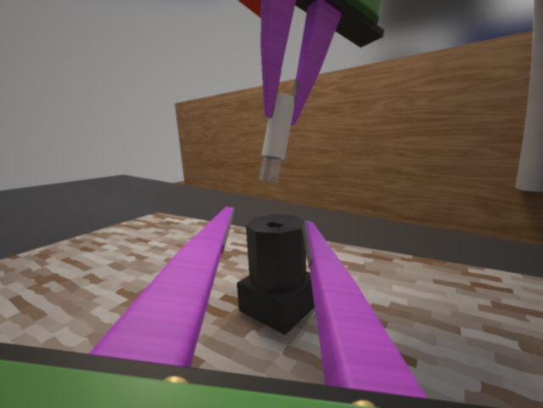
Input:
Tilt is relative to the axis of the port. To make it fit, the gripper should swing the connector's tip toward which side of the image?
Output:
Right
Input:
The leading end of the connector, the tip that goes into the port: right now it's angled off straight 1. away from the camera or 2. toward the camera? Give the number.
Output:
2
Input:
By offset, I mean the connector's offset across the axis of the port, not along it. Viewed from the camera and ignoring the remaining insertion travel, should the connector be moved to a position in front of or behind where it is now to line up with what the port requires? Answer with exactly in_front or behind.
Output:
behind
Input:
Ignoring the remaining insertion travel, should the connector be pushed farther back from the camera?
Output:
Yes.
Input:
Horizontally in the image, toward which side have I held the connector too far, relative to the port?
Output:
The left.
